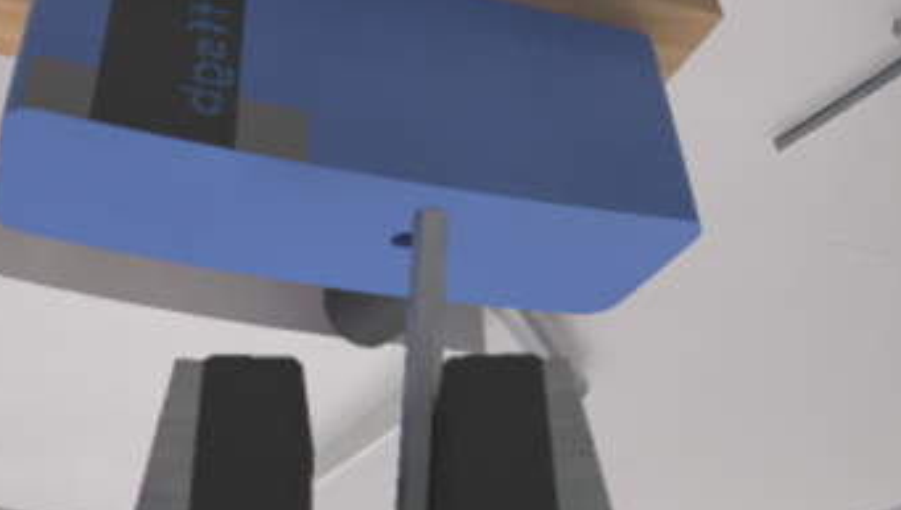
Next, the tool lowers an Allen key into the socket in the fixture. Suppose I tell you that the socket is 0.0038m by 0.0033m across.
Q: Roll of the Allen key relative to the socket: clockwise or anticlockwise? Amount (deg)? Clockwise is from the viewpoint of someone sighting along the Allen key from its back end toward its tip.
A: Hard to tell from this view: somewhere between 2° clockwise and 33° anticlockwise. I'd look again from closer, or from another side.
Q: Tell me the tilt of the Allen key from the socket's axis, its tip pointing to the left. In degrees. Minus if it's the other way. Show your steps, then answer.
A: Tip at (431, 212)
20 mm back along its center line: (419, 431)
If it were straight, that would be at (446, 424)
The difference has a component of 26.9 px to the left
At about 12.53 px/mm, that's 26.9 / 12.53 = 2.1 mm
Its back end leans asin(2.1 / 20) = 6° that way, so its tip points to the right
Answer: -6
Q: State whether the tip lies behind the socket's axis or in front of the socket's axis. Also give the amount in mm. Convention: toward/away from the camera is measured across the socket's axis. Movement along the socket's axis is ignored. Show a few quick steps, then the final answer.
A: Tip at (431, 212), socket at (406, 240)
Gap along the axis ≈ 5.8 mm
Pushed straight in, it lands at (426, 158)
Its miss has a component of 79.2 px toward the viewer
Scale that way ≈ 5.07 px/mm
Offset = 79.2 / 5.07 = 15.6 mm
Answer: in front, 15.6 mm
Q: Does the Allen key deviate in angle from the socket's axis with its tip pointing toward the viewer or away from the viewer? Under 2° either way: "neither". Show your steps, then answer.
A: If it were straight, the Allen key would be seen about 60° from end-on
It's seen about 66° from end-on
Its back end leans 66 - 60 = 6° away from the viewer, so its tip points toward the viewer
Answer: toward
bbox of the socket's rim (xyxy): [390, 231, 423, 247]
